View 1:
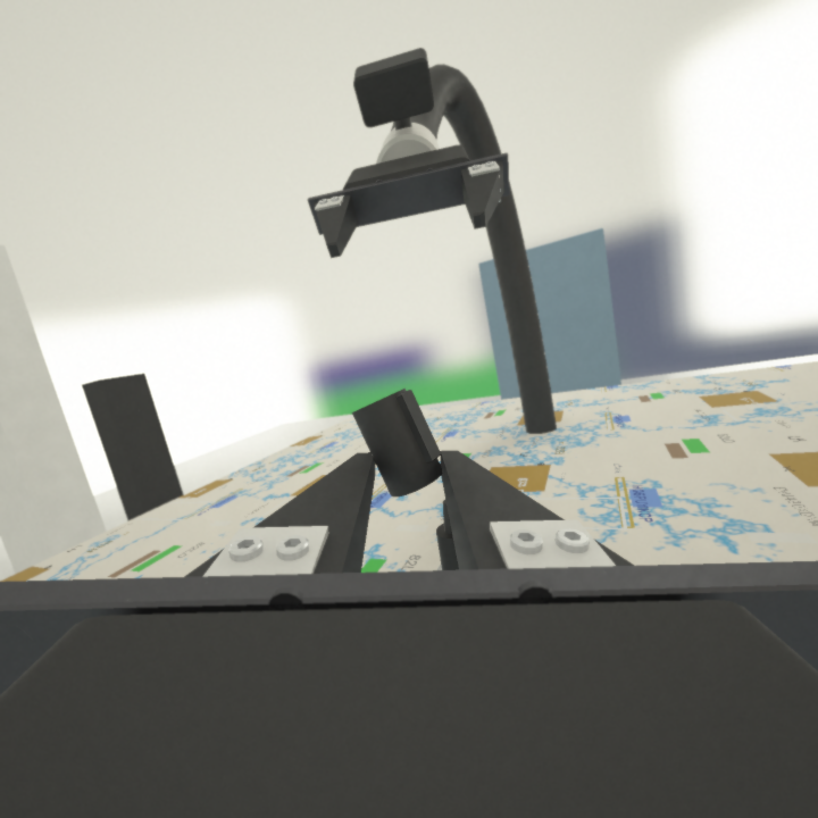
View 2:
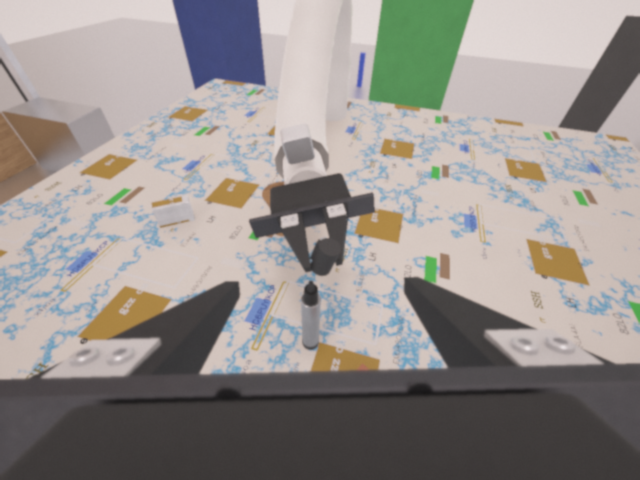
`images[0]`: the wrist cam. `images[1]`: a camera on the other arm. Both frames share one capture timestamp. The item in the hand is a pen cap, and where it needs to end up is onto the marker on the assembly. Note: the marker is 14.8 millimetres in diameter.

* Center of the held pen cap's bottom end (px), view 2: (320, 267)
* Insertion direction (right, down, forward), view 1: [0.20, 0.97, 0.16]
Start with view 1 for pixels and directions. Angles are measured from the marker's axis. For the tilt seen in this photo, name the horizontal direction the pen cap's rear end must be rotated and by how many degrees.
Right, 13°
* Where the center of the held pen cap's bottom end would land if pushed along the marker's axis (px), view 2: (320, 275)
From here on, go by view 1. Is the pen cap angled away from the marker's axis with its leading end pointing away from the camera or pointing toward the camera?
Toward
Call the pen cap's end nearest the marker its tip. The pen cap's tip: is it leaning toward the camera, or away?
toward
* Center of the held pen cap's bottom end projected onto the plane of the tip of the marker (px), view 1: (423, 514)
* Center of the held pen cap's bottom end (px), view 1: (417, 483)
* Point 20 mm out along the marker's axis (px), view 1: (438, 447)
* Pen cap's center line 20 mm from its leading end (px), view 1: (391, 428)
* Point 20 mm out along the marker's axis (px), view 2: (311, 268)
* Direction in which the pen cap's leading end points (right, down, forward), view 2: [-0.27, 0.62, 0.74]
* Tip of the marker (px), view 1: (448, 501)
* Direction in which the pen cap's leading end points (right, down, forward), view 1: [0.42, 0.91, 0.05]
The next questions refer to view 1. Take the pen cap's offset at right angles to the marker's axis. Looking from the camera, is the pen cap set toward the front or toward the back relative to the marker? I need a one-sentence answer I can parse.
It is set toward the front.
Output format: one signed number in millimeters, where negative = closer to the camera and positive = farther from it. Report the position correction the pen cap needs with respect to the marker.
6.8
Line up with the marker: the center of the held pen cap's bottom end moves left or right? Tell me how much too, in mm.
9.4 mm right
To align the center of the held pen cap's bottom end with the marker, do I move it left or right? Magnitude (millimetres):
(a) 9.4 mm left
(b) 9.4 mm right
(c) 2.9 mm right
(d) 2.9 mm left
b
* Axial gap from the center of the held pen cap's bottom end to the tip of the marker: 11.2 mm
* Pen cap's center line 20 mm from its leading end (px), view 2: (326, 254)
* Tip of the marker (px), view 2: (311, 282)
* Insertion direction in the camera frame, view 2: [-0.03, 0.69, 0.72]
